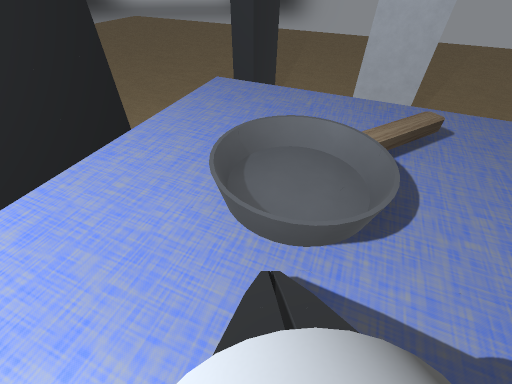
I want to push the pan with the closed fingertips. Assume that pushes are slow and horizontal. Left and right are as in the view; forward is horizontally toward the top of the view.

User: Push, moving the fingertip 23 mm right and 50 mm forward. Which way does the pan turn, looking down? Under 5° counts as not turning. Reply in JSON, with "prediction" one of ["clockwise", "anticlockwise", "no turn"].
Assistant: {"prediction": "no turn"}
